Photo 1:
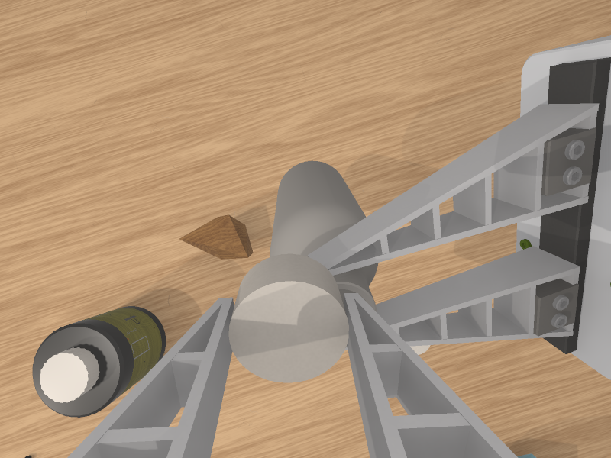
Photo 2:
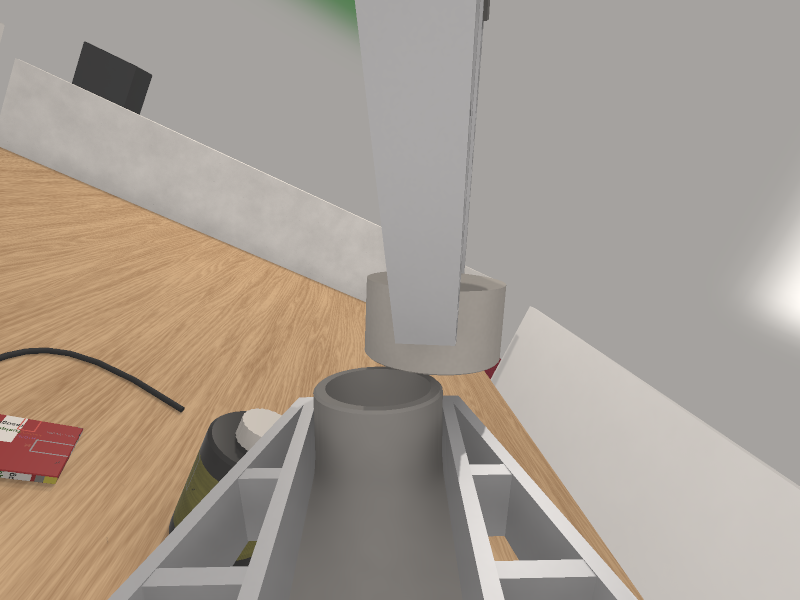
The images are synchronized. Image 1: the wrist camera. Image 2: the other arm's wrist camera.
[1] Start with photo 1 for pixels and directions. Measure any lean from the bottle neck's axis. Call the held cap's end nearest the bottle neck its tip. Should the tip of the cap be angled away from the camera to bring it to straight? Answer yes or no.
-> no

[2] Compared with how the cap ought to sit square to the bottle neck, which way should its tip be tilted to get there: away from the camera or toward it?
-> Toward it

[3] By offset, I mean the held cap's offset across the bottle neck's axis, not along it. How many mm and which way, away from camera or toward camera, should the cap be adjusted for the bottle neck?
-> 9.7 mm away from the camera.

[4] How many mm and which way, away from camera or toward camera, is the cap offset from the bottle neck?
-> 9.7 mm toward the camera.

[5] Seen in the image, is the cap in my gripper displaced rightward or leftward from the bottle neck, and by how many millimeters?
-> Leftward, 13.5 mm
